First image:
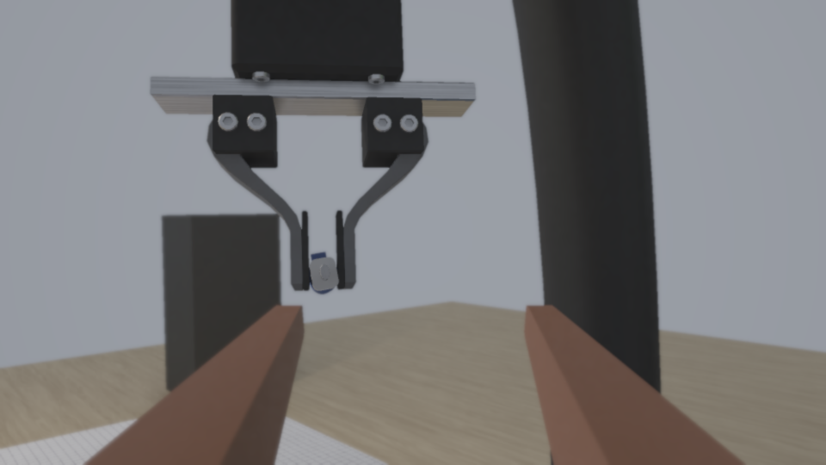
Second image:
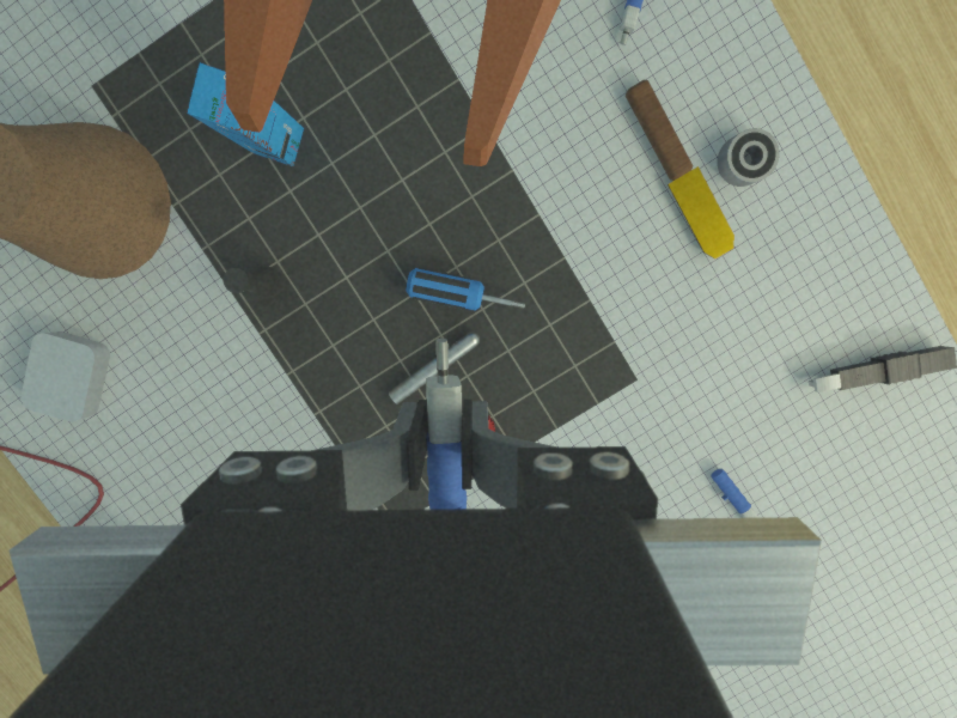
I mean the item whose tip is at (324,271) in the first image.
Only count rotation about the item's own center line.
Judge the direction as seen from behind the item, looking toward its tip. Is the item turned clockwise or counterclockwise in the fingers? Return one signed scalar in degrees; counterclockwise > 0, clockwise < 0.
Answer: -9

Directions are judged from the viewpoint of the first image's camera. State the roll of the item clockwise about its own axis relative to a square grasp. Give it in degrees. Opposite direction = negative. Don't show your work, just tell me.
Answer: -9
